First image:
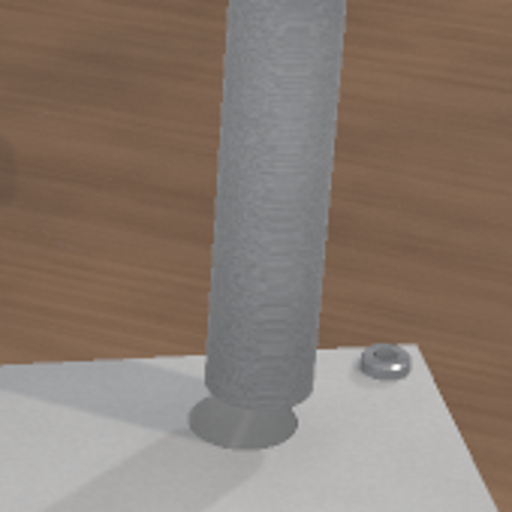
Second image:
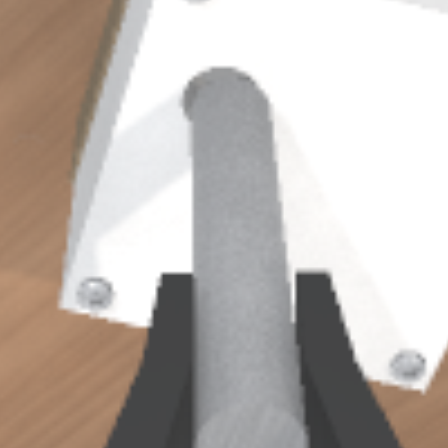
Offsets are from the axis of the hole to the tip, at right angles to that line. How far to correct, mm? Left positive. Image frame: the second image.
1 mm
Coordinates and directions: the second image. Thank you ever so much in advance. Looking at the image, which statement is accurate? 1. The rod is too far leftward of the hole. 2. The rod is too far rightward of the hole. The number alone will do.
2
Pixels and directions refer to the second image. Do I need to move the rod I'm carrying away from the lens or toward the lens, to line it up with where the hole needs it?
I need to move it away from the lens.
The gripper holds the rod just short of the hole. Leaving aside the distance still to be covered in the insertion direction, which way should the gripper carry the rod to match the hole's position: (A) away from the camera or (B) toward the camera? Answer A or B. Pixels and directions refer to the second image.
A
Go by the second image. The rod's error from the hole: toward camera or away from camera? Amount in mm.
Toward camera, 1 mm.
